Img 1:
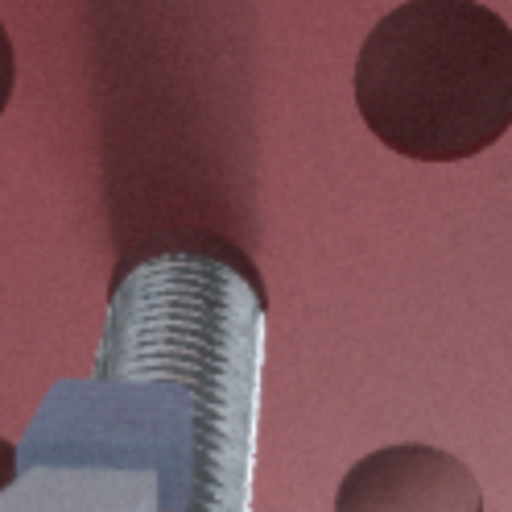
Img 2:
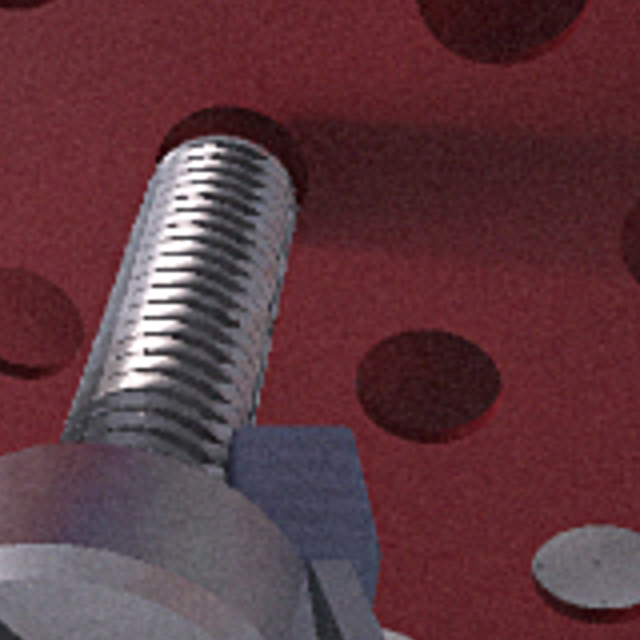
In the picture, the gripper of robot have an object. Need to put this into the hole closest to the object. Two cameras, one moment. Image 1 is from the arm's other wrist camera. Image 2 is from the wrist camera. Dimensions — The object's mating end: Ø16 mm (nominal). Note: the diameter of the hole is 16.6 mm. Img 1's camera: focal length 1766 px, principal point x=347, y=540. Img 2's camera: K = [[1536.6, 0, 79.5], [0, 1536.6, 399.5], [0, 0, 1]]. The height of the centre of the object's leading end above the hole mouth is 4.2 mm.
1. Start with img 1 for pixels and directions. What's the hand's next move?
It's lined up and straight, so push it straight in.
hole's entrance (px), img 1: x=187, y=301
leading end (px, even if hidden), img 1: x=187, y=321
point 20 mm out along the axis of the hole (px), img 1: x=172, y=400
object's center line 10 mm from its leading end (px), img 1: x=179, y=367
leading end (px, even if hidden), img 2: x=223, y=197
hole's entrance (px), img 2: x=231, y=175
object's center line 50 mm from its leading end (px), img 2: x=136, y=514
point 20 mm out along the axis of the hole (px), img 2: x=196, y=278
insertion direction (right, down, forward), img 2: [0.24, -0.61, 0.75]
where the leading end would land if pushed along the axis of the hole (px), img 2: x=230, y=177
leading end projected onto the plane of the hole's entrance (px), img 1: x=189, y=302
